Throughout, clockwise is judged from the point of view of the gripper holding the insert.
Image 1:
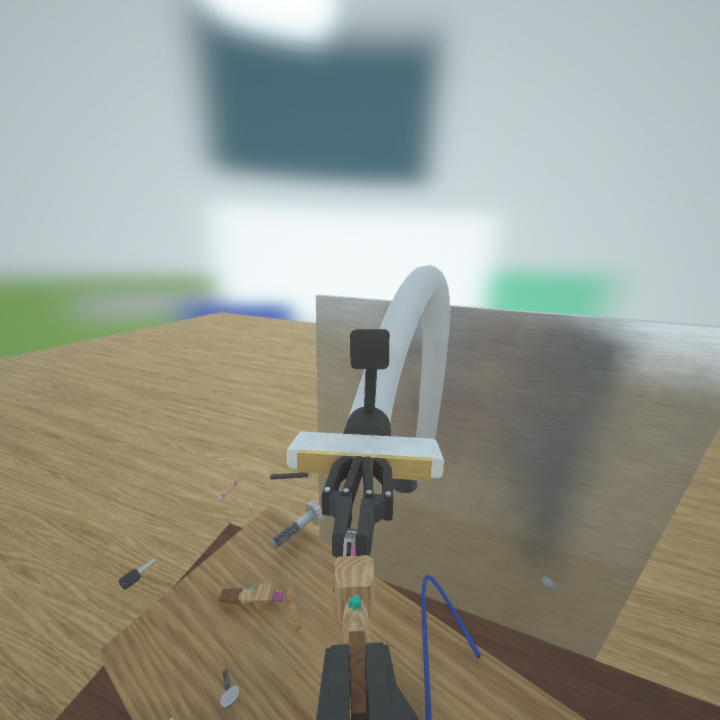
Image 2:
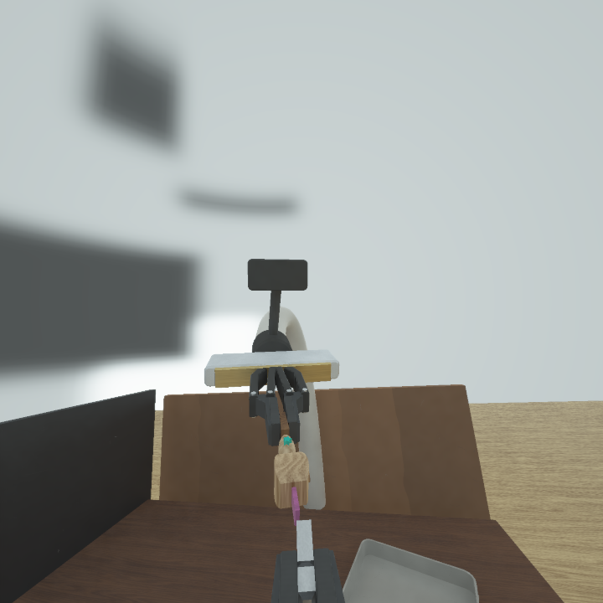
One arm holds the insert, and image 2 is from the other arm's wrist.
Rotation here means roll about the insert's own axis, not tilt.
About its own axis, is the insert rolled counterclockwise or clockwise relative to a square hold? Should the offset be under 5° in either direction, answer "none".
none

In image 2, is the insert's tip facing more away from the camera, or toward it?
Toward
